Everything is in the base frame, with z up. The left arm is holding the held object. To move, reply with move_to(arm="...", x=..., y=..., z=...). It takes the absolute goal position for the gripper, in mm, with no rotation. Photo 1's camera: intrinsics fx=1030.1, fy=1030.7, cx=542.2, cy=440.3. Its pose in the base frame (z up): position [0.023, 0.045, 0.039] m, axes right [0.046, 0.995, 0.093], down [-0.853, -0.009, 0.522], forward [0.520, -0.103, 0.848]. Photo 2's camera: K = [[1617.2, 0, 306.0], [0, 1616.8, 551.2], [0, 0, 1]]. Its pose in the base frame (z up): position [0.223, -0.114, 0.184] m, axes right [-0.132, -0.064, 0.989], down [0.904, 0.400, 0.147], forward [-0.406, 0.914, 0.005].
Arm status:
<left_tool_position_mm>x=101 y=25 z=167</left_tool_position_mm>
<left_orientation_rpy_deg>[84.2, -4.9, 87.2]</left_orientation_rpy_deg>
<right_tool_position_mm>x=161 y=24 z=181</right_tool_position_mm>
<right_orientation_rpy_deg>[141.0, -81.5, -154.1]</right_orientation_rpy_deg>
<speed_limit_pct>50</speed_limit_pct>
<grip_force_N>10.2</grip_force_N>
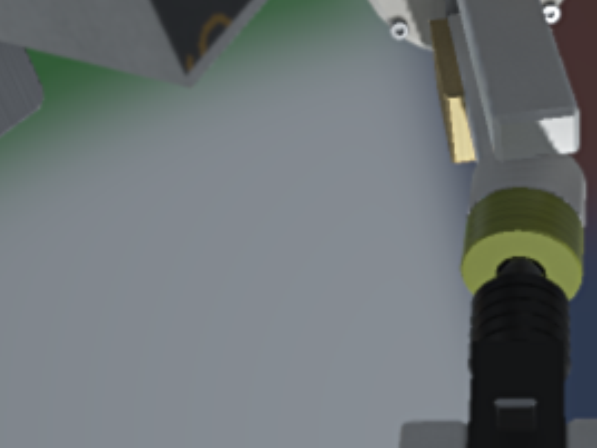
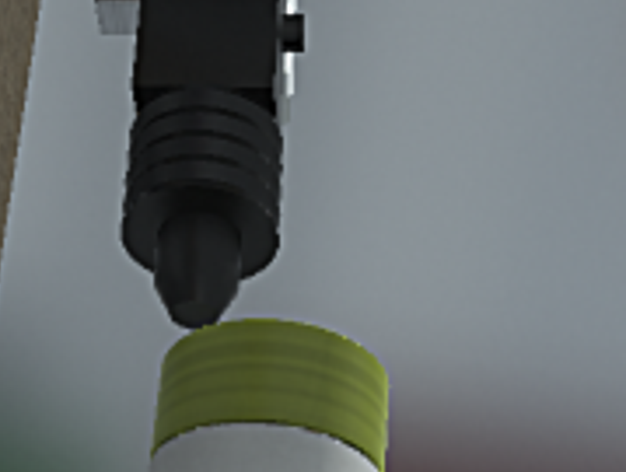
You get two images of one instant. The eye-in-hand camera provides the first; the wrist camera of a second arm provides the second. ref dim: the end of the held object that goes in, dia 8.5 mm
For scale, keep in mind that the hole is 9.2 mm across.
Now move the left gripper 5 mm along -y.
move_to(arm="left", x=101, y=20, z=167)
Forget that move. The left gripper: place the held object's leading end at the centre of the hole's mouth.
move_to(arm="left", x=107, y=24, z=176)
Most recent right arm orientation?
[141.0, -81.5, -154.1]
